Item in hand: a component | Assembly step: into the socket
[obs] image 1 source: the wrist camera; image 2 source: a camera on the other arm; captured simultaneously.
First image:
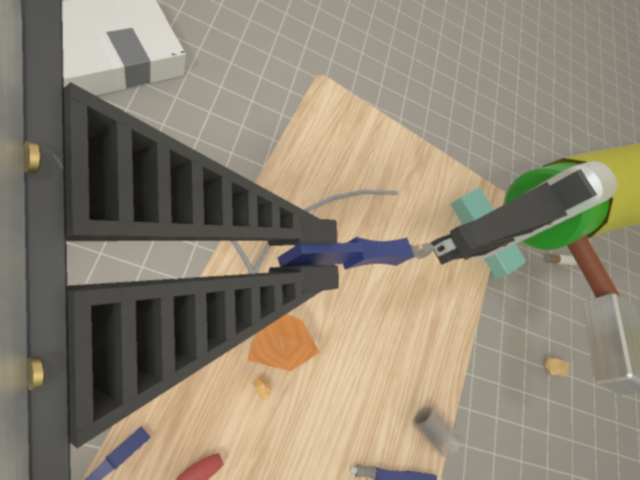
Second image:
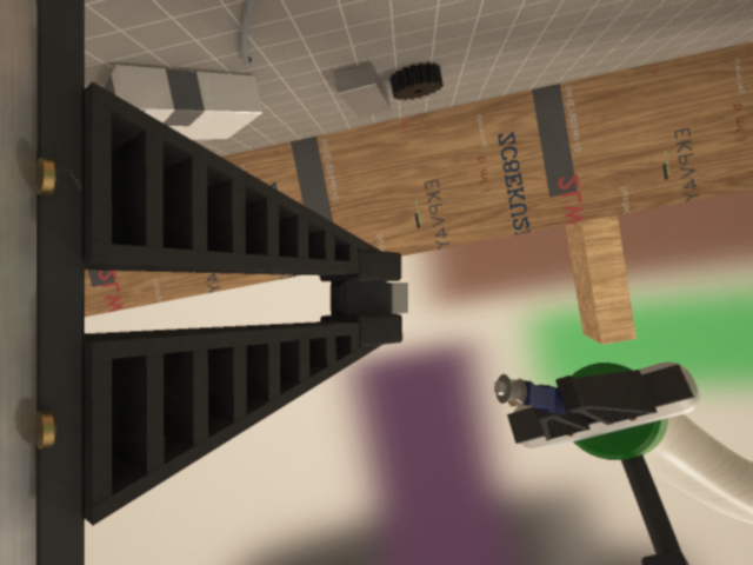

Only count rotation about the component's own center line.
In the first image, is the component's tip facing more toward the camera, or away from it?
Away

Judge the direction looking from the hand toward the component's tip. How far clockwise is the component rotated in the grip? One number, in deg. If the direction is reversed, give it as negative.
-22
